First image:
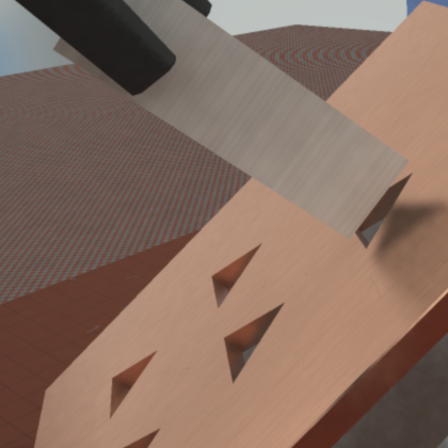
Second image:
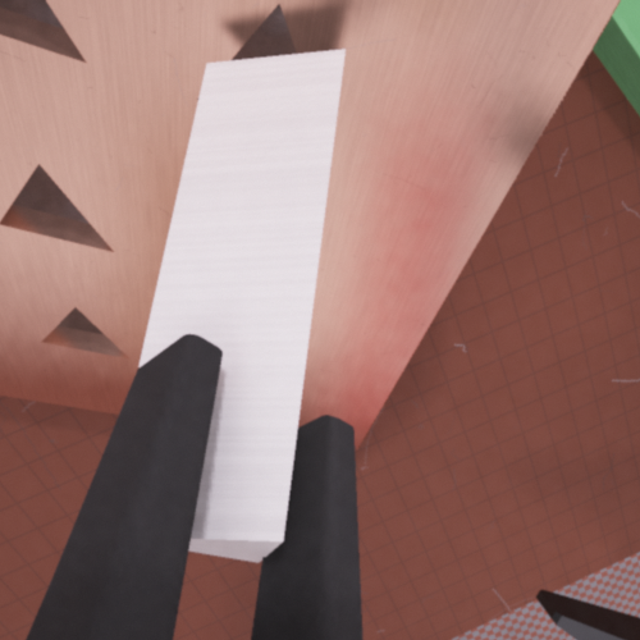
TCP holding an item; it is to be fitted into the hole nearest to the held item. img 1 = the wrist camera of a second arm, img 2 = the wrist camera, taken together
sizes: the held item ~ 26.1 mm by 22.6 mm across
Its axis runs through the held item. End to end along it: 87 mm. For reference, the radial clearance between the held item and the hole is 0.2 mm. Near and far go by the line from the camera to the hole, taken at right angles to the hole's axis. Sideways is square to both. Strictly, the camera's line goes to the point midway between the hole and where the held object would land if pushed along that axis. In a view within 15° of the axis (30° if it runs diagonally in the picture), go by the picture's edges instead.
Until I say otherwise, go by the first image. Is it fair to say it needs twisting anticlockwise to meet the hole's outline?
Yes
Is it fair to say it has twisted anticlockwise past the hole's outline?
No
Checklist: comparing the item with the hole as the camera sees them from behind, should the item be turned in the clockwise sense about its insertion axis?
No
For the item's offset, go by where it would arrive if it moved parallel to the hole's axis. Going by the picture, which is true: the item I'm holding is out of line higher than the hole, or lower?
higher
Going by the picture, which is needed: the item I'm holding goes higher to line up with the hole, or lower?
lower
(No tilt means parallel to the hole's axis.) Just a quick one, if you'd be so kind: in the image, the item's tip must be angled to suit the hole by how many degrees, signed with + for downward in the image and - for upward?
+9°
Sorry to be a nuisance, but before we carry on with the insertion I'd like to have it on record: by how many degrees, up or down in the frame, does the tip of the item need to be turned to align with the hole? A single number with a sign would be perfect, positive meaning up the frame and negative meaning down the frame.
-9°
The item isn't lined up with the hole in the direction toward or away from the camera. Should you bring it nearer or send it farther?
Farther
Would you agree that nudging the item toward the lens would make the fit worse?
Yes
